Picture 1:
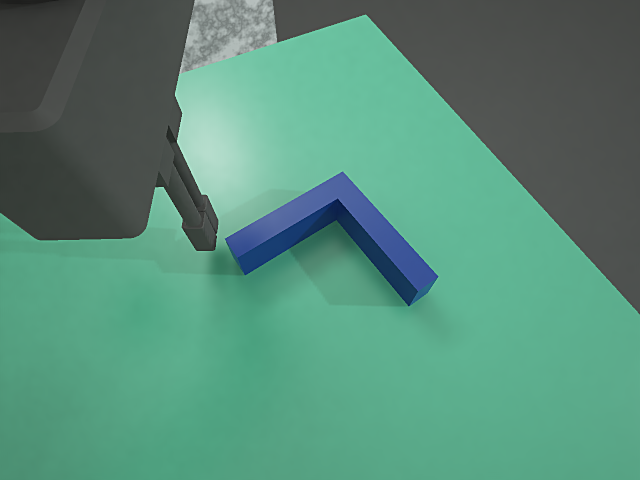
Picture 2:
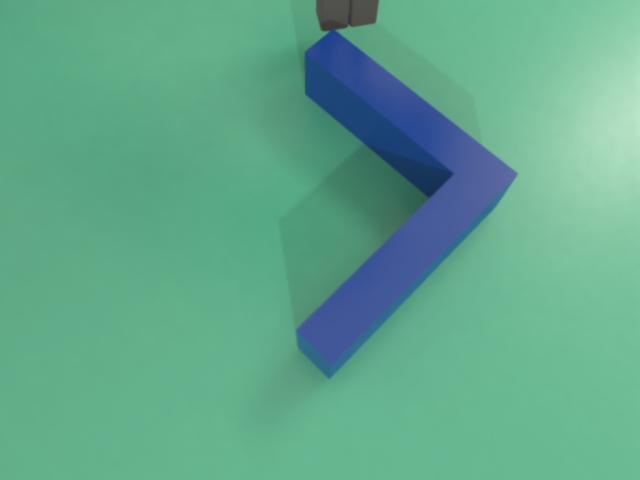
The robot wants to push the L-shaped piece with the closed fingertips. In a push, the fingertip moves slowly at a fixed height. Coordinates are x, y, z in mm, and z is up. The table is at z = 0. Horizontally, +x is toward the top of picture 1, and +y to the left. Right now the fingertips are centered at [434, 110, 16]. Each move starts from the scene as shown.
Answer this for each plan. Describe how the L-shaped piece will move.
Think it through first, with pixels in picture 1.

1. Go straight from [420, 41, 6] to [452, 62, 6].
Center of mass: [334, 233]
Path: [320, 261] to [287, 218]
Looking along the push, its line passes 16 mm left of the center of mass.
Pushing on the left turns it clockwise.
Answer: It slides, and turns clockwise by about 15° (seen from above).

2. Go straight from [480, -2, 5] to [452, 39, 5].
Center of mass: [334, 233]
Path: [381, 183] to [323, 218]
Looking along the push, its line passes 17 mm right of the center of mass.
Pushing on the right turns it counterclockwise.
Answer: It slides, and turns counterclockwise by about 25° (seen from above).

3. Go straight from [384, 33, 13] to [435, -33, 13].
Center of mass: [334, 233]
Path: [334, 314] to [438, 235]
Looking along the push, its line passes 41 mm right of the center of mass.
Pushing on the right turns it counterclockwise.
Answer: It slides, and turns counterclockwise by about 40° (seen from above).
